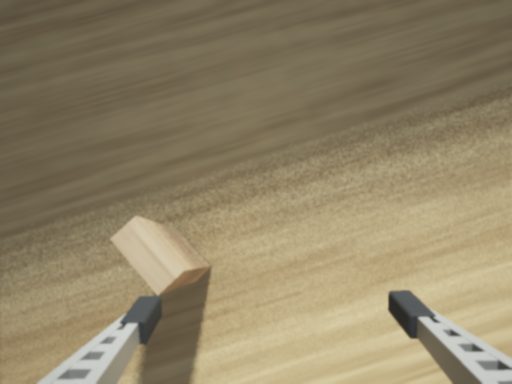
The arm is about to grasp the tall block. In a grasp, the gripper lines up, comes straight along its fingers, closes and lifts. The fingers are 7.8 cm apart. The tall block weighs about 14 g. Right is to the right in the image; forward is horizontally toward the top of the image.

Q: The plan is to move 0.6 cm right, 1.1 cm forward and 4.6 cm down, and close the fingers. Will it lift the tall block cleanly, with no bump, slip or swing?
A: No.

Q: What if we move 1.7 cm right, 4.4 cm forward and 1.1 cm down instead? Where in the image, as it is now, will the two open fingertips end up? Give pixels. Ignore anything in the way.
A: [218, 189] and [411, 184]

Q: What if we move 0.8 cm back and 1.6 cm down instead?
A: [173, 321] and [373, 316]
